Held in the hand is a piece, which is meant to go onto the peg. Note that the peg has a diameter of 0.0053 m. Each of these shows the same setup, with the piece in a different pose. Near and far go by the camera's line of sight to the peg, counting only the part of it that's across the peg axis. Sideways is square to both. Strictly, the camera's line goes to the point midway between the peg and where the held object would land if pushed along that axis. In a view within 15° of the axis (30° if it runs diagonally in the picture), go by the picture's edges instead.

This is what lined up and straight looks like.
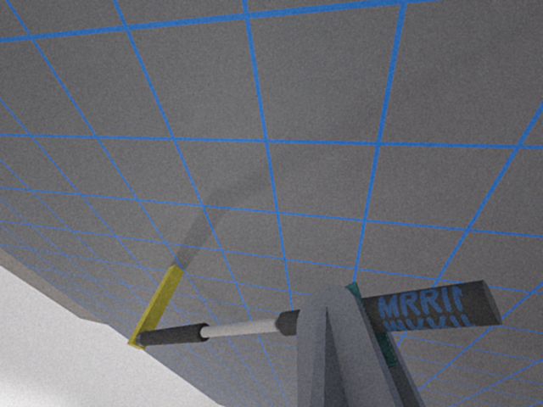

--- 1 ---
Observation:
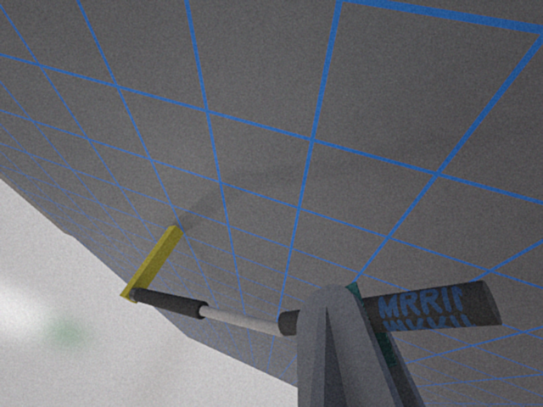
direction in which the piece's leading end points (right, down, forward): [-0.71, 0.36, 0.61]
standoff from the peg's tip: 1.3 mm

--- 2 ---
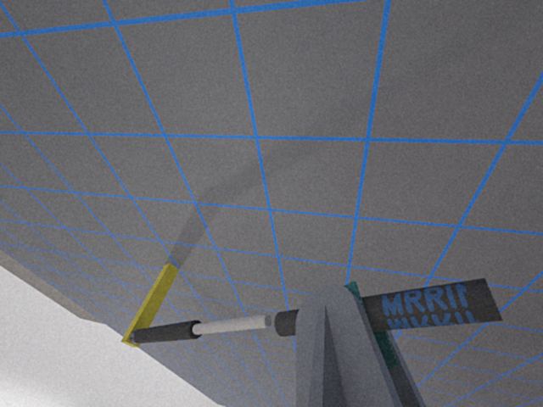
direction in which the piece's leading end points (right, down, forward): [-0.77, 0.34, 0.54]
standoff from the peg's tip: 6.7 mm
